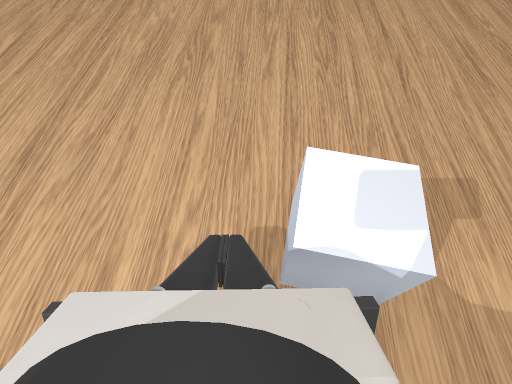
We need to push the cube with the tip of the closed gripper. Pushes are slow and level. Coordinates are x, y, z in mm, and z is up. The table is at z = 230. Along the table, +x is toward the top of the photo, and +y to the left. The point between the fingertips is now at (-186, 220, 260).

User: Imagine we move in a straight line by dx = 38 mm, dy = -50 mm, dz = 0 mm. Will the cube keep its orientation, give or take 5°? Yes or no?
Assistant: No

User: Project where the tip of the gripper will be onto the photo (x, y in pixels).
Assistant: (318, 184)

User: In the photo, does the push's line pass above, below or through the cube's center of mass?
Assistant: Above it

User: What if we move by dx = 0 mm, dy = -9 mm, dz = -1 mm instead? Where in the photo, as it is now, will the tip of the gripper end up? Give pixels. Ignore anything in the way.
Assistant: (243, 246)

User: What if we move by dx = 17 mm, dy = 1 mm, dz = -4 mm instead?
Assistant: (226, 219)
